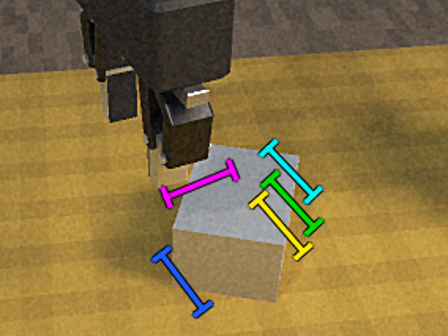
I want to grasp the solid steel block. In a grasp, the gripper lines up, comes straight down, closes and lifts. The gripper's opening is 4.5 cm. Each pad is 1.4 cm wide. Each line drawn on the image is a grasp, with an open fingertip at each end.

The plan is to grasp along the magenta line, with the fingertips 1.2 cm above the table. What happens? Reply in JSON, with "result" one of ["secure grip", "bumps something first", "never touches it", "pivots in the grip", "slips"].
{"result": "slips"}
